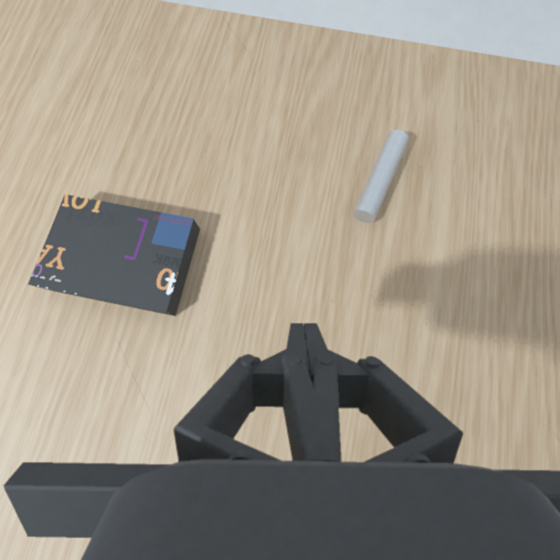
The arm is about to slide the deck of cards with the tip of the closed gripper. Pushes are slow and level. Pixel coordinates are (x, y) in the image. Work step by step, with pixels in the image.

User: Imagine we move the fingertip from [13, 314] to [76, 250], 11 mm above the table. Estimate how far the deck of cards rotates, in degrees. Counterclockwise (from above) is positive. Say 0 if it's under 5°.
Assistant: Center of mass: [119, 254]
Looking along the push, its line passes 25 mm left of the center of mass.
Pushing on the left turns it clockwise.
Answer: -29
